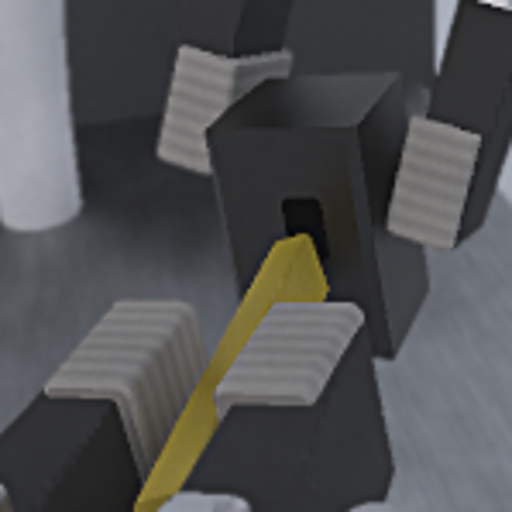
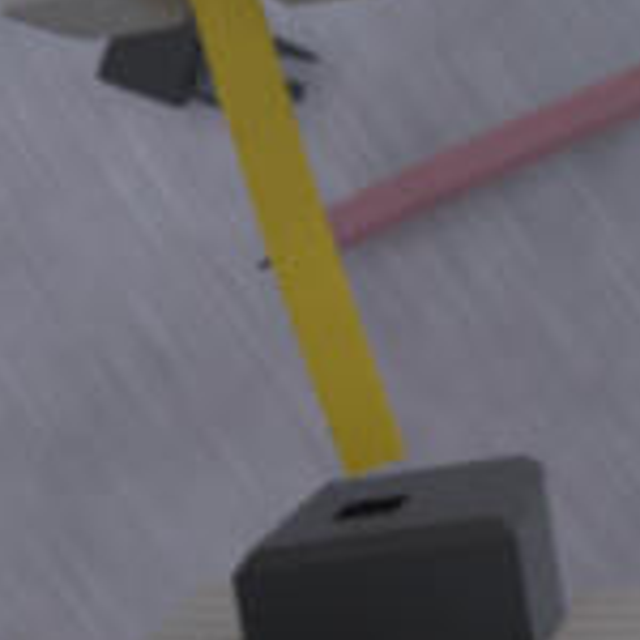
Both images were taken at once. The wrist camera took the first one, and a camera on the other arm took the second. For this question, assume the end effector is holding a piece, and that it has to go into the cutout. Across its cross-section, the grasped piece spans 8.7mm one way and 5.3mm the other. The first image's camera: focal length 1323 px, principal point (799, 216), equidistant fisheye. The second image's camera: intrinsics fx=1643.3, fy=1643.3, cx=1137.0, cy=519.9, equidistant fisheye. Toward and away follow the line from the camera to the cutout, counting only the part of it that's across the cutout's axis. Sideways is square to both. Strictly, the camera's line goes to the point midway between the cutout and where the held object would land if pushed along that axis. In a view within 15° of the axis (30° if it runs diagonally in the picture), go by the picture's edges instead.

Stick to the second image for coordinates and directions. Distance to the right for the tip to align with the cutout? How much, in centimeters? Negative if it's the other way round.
-0.09
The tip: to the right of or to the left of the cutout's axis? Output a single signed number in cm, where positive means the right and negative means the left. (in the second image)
+0.09
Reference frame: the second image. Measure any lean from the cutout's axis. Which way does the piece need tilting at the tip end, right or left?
Left
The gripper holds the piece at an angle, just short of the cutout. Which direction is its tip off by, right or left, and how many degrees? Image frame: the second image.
Right, 12 degrees
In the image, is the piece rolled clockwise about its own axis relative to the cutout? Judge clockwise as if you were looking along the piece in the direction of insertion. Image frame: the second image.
No
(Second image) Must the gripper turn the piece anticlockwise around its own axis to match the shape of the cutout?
No
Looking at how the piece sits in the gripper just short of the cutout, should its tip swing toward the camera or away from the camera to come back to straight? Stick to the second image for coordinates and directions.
Its tip should swing 5° toward the camera.
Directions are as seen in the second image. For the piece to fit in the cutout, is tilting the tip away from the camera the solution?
No
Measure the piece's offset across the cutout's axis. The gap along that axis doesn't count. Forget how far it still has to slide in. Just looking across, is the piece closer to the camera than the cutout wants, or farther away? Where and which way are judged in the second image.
farther away
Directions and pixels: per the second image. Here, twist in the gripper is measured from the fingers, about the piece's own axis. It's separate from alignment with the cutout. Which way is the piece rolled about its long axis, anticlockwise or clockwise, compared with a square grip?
Anticlockwise
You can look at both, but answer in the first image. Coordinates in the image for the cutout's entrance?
(305, 229)
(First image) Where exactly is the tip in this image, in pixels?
(300, 268)
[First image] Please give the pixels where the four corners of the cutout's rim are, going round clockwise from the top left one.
(279, 197), (320, 197), (331, 260), (291, 260)
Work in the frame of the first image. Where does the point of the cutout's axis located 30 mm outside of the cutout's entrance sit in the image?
(222, 344)
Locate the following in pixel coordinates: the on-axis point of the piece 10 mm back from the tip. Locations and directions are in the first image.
(287, 295)
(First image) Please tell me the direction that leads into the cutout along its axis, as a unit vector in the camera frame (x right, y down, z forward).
[0.00, -0.42, 0.91]
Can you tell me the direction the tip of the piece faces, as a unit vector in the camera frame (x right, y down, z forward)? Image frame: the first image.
[-0.19, -0.30, 0.94]
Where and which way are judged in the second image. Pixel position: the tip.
(374, 457)
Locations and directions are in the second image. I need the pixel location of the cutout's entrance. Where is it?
(371, 507)
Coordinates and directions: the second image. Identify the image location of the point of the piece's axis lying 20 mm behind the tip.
(294, 227)
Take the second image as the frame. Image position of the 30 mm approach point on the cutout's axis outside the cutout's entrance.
(324, 132)
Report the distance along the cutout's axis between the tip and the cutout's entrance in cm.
0.34 cm
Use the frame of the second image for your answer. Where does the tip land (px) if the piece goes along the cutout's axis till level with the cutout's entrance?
(380, 498)
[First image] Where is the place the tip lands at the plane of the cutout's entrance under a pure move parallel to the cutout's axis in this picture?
(309, 256)
